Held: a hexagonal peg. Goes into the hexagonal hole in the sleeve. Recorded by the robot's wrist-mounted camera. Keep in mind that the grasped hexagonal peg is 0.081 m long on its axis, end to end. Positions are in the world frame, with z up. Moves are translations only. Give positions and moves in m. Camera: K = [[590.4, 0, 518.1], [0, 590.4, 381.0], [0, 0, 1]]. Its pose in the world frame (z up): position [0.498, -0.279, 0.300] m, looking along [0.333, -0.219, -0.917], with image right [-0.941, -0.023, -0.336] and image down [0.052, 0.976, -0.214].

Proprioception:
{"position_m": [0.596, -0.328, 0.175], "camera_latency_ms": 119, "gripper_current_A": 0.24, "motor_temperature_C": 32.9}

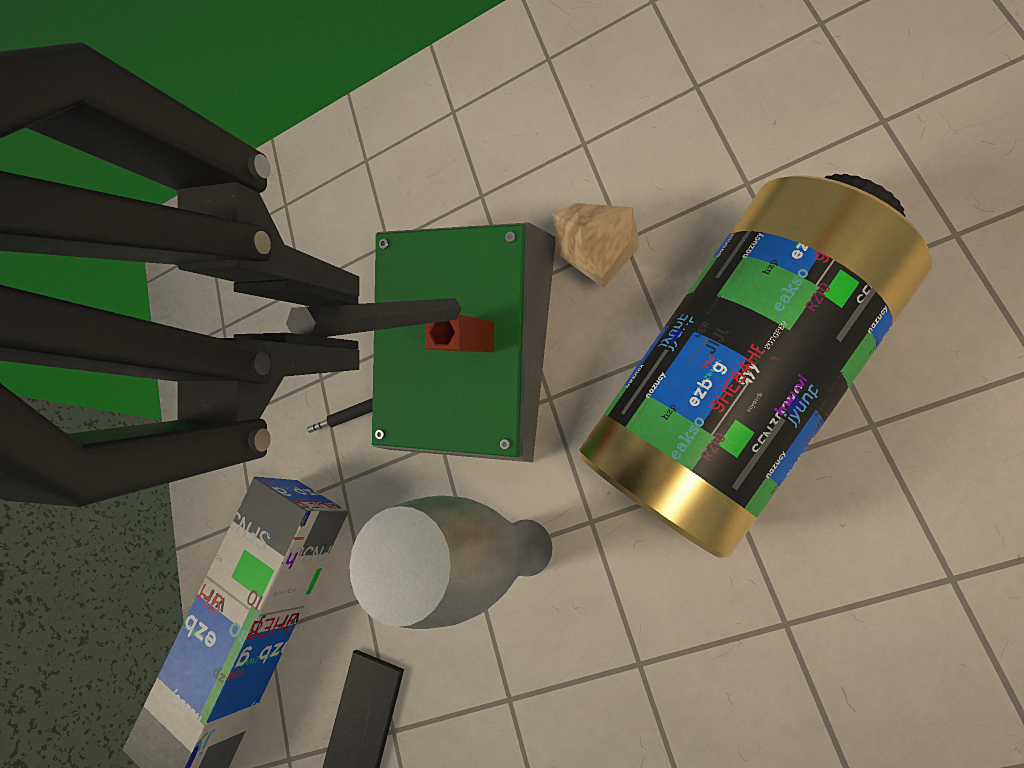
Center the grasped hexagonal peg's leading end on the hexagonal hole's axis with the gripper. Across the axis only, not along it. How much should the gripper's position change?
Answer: [0.007, 0.008, -0.002]
